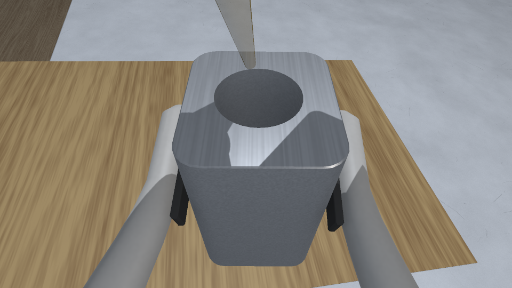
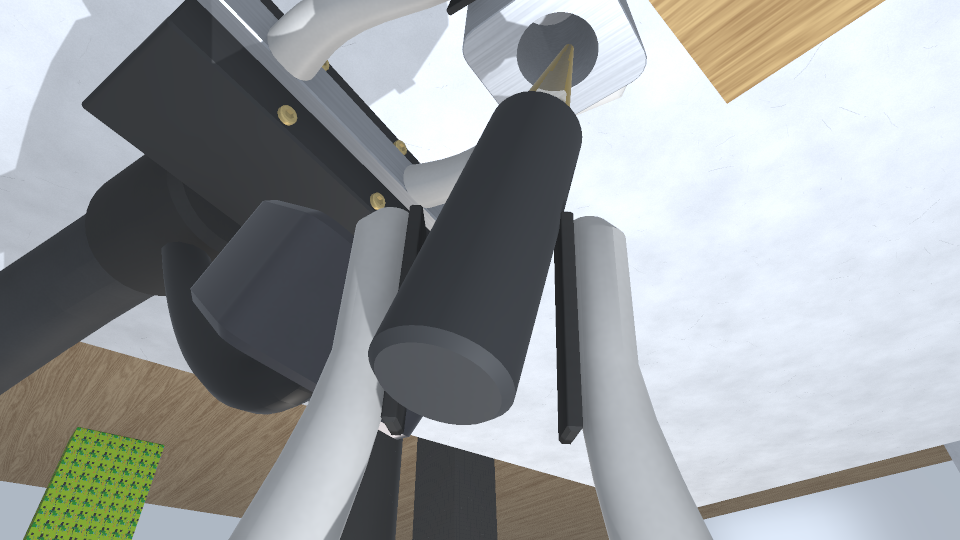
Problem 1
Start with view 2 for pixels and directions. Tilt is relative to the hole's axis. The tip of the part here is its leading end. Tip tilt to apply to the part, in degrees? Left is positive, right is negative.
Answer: +12°
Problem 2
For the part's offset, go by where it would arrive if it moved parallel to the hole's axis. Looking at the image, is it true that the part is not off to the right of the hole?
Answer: No
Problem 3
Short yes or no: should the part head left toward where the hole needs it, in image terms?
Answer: Yes
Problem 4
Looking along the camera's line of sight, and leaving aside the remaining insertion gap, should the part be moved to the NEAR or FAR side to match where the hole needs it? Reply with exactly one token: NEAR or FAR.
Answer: FAR
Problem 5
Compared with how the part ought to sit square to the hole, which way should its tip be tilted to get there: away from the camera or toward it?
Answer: Toward it
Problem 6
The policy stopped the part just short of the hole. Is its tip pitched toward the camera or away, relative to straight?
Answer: Its tip is pitched away from the camera.
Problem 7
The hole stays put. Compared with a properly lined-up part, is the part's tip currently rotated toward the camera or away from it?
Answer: The tip is rotated 7° away from the camera.
